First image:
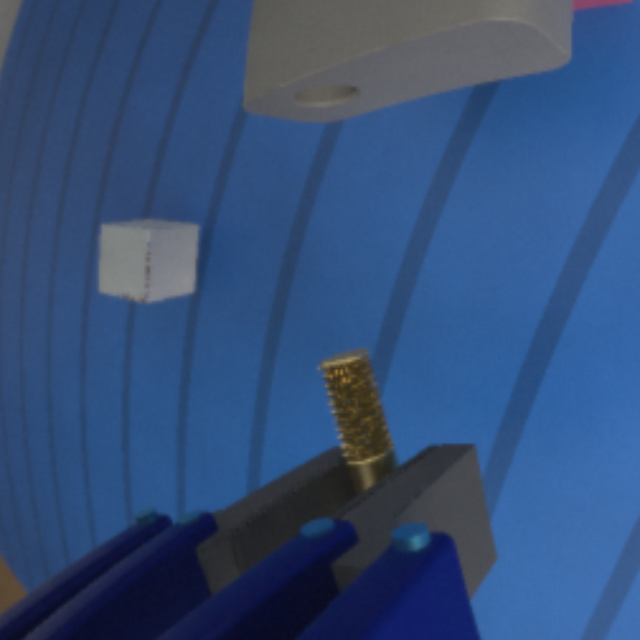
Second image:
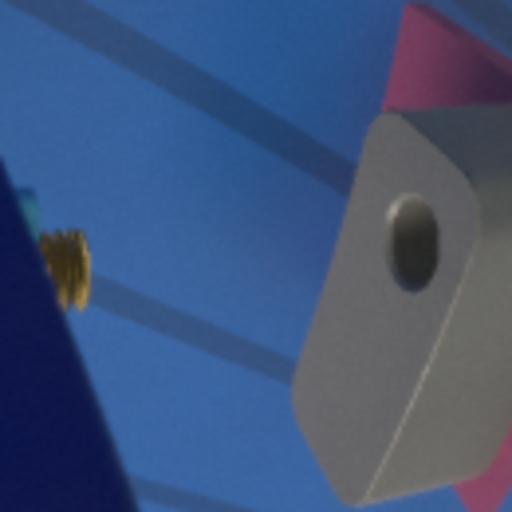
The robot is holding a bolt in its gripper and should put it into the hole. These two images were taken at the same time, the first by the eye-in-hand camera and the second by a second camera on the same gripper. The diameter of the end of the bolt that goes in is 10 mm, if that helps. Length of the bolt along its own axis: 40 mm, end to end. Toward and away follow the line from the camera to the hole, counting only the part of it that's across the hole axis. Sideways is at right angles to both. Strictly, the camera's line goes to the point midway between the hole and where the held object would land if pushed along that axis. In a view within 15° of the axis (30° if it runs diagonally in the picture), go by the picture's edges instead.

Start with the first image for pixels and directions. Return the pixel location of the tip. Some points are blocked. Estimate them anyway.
[344, 355]
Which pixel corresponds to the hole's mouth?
[325, 96]
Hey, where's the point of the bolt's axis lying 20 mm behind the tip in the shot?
[372, 462]
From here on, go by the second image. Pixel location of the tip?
[83, 269]
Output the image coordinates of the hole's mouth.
[410, 242]
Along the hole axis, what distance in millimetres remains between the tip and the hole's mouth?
45.0 mm
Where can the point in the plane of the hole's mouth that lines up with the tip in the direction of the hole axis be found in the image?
[405, 240]
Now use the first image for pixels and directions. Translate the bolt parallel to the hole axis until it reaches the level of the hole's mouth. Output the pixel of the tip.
[330, 97]
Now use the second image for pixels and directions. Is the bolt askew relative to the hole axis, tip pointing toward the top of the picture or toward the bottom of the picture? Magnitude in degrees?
down, 0.5°
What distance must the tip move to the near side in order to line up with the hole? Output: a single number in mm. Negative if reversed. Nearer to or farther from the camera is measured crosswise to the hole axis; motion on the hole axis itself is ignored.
1.1
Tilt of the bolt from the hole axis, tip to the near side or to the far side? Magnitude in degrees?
near side, 5.4°
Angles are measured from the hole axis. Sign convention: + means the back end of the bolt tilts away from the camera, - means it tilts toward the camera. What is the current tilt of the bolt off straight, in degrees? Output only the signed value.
+5.4
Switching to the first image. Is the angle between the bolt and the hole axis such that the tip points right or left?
left
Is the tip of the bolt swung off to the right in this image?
No.
